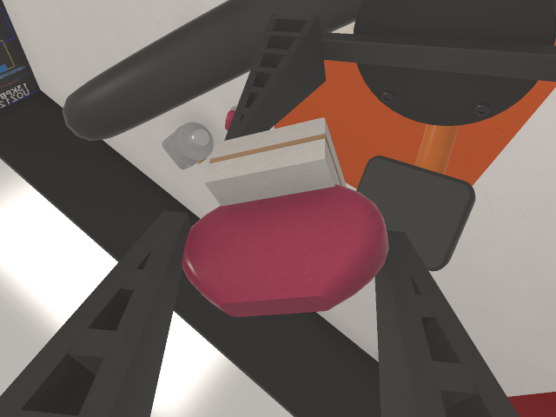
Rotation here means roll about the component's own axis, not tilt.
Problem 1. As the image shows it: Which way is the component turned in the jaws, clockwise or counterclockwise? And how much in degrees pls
counterclockwise, 22.1°
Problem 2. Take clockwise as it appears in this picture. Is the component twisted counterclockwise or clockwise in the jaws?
counterclockwise
